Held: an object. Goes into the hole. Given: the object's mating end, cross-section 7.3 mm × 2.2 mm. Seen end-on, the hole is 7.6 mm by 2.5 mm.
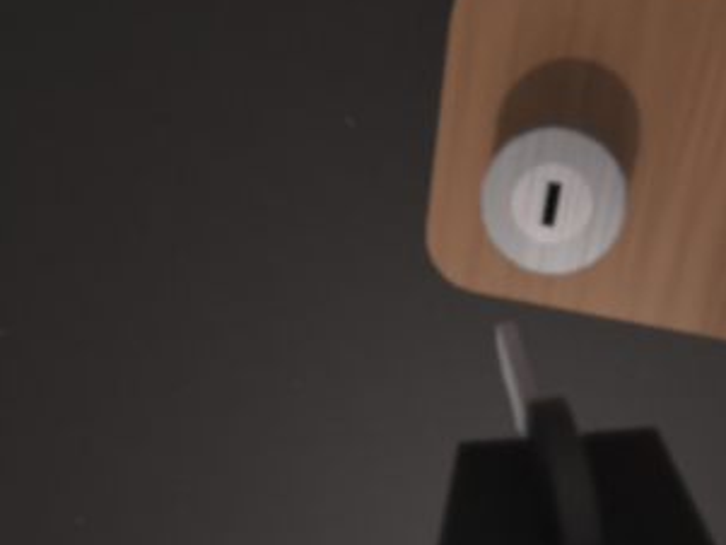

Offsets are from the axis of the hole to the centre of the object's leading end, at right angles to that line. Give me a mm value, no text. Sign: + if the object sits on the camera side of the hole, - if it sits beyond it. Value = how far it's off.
-7

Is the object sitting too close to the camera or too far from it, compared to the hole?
Too far

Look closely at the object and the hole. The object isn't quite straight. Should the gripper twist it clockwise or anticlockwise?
clockwise

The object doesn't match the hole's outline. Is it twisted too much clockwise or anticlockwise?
anticlockwise

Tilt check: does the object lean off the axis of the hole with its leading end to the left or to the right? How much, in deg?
17° left
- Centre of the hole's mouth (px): (551, 204)
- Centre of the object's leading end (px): (504, 337)
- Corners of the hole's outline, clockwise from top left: (548, 180), (562, 183), (554, 227), (540, 225)
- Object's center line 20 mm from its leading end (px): (527, 414)
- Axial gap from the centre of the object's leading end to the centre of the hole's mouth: 41 mm
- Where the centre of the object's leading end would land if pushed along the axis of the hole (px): (543, 242)
